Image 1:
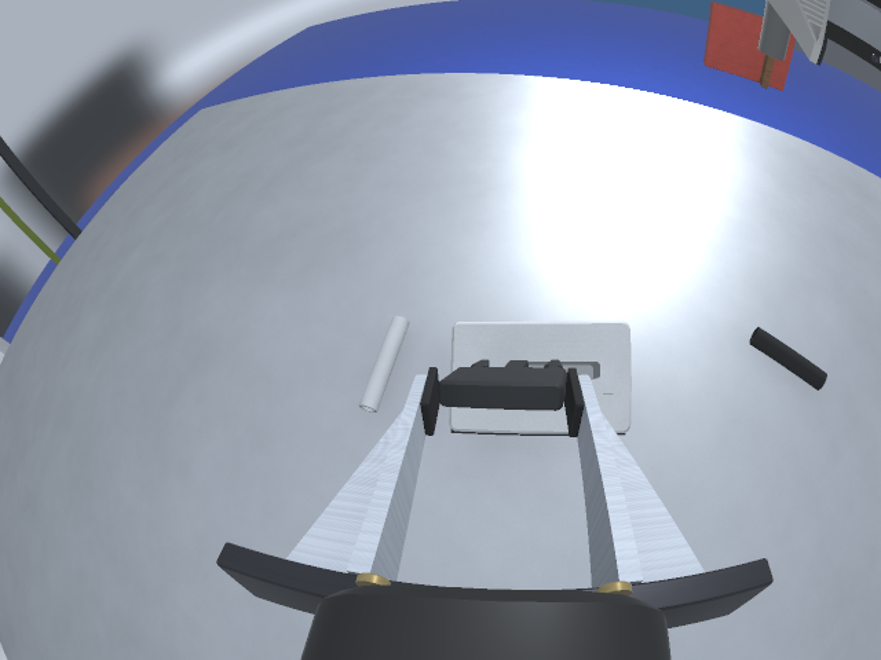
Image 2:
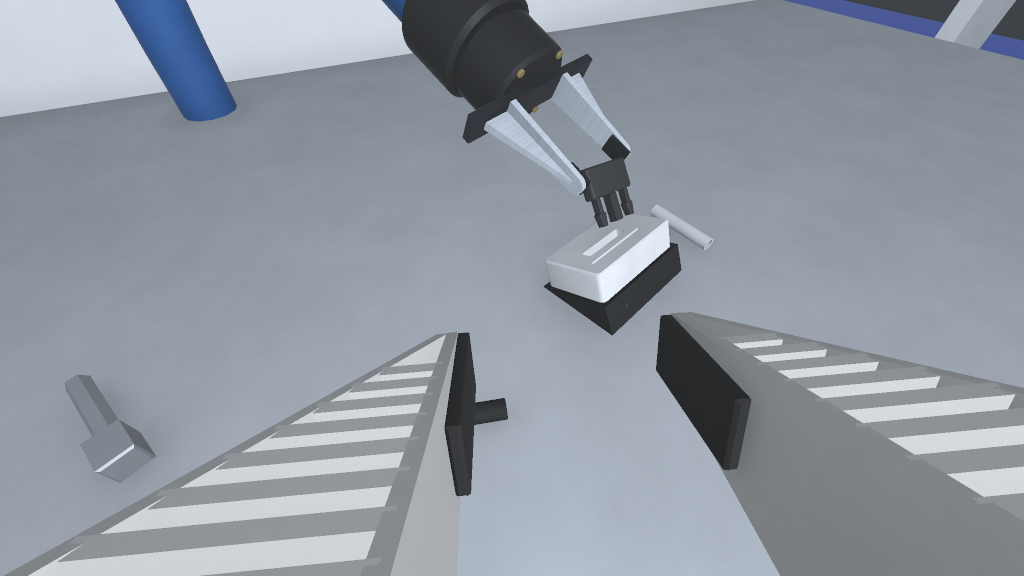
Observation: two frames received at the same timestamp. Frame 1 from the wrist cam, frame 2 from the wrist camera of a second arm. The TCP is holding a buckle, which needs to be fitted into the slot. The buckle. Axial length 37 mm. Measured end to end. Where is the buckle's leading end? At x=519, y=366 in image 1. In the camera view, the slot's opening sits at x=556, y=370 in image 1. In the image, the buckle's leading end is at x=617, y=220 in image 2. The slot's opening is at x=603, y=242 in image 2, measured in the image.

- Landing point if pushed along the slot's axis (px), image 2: x=618, y=231
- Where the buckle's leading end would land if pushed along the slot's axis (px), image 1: x=520, y=368
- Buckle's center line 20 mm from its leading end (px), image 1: x=509, y=381
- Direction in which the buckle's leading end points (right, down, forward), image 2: [0.33, 0.92, 0.18]
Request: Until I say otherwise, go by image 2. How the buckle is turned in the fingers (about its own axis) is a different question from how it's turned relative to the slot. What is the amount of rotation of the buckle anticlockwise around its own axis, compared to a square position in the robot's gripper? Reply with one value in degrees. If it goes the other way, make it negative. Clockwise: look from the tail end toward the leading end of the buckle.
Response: 3
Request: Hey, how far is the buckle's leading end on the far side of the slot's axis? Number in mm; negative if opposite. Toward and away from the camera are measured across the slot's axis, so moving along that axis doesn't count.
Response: 10.7
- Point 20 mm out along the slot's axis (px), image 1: x=561, y=367
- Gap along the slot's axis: 8.3 mm
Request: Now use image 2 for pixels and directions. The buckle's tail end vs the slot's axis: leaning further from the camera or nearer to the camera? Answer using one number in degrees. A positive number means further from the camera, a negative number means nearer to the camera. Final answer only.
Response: 18
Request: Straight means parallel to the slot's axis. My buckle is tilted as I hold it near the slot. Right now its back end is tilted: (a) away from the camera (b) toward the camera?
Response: a
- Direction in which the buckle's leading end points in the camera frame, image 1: [0.37, -0.14, 0.92]
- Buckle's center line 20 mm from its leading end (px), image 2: x=608, y=189
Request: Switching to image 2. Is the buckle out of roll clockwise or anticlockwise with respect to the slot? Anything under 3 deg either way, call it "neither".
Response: neither
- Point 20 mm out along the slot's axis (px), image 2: x=599, y=213
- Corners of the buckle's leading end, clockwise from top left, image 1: x=480, y=359, x=559, y=359, x=559, y=373, x=481, y=373
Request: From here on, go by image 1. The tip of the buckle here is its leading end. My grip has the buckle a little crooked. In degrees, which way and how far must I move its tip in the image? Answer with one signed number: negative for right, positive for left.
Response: 9°
